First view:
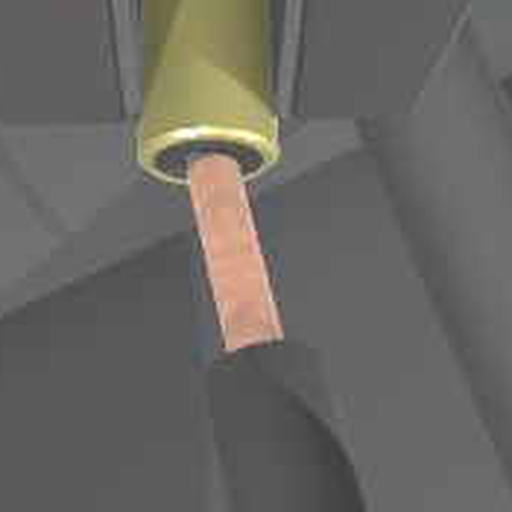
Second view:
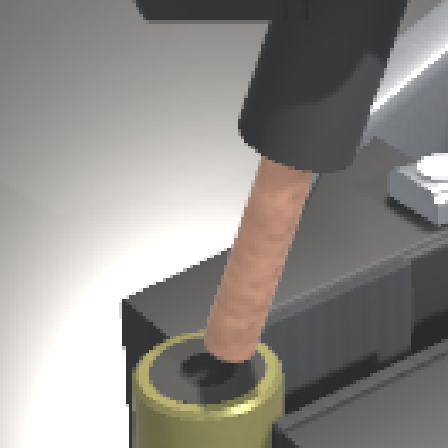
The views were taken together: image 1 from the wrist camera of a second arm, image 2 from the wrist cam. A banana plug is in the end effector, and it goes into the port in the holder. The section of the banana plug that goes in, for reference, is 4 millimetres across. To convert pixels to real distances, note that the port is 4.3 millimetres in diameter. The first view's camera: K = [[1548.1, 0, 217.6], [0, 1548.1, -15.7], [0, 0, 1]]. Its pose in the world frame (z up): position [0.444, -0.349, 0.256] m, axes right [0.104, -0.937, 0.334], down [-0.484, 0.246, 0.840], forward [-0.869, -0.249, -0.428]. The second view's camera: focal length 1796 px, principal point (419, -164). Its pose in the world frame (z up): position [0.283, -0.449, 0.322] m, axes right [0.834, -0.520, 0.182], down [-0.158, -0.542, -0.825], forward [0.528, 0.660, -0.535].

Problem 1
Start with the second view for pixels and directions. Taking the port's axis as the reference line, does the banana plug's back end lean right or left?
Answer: Right

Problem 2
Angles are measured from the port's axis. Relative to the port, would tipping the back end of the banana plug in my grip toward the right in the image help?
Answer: No

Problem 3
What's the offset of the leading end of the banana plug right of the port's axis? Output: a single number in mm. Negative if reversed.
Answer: +1

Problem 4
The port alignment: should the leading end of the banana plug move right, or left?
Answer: Left

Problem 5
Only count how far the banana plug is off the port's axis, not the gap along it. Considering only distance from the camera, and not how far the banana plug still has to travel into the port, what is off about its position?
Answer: It is too far from the camera
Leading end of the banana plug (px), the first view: (210, 165)
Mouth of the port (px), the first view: (208, 160)
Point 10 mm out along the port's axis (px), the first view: (211, 285)
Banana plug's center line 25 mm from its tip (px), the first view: (286, 468)
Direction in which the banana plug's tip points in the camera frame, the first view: [-0.20, -0.72, 0.67]
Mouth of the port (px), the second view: (207, 369)
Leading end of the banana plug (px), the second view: (226, 351)
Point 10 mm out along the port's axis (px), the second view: (203, 249)
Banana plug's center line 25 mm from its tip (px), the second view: (325, 53)
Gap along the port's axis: 1 mm
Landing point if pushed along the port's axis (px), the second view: (227, 362)
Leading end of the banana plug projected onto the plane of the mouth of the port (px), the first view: (210, 152)
